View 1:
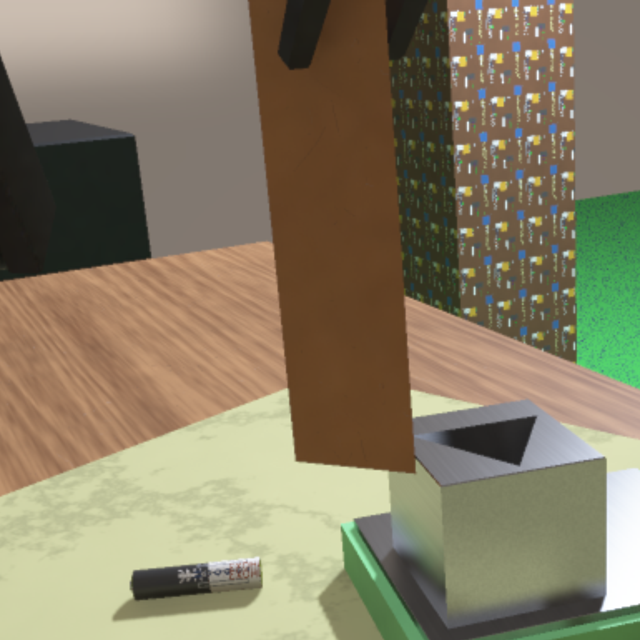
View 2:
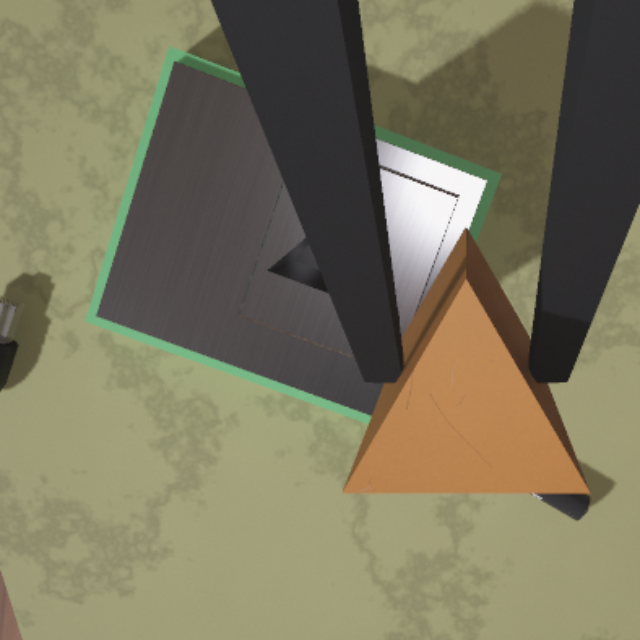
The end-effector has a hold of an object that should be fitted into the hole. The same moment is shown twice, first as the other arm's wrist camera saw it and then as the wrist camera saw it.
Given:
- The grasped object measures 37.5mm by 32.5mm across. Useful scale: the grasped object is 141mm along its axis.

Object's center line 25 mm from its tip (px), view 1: (363, 371)
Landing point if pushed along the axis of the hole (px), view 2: (465, 299)
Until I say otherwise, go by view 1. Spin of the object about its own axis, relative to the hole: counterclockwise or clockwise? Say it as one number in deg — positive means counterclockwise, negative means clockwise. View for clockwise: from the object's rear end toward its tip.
21
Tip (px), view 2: (465, 299)
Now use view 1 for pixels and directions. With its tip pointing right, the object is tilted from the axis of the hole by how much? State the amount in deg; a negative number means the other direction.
0
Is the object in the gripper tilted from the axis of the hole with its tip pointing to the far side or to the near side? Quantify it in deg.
0°
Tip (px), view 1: (370, 453)
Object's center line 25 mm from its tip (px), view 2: (466, 312)
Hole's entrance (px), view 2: (347, 257)
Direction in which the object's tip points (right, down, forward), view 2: [0.00, -0.20, 0.98]
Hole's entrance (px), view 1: (489, 438)
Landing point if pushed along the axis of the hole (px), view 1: (370, 458)
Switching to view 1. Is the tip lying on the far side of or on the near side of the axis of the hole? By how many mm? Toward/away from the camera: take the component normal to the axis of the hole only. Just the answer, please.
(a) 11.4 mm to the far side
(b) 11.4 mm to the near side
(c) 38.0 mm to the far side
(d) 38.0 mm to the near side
b
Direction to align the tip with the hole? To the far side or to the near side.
Far side
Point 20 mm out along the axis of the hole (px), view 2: (338, 263)
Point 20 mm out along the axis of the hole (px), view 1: (486, 374)
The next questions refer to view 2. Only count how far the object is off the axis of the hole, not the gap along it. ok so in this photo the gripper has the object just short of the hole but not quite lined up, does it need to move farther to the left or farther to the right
farther to the left
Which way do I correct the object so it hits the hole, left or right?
left
